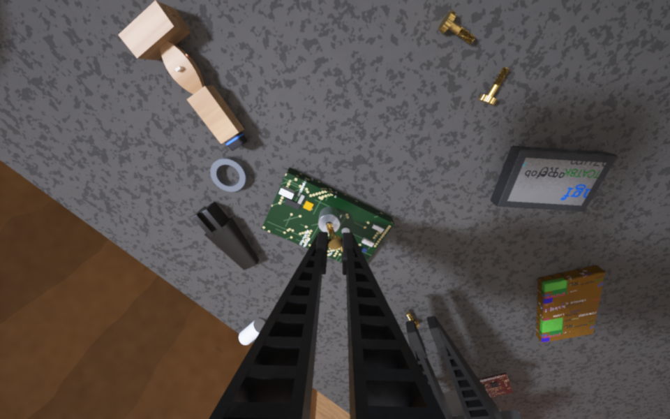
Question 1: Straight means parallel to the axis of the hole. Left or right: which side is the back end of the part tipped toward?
Right

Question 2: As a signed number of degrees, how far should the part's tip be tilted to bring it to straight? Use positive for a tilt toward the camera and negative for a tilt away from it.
-8°
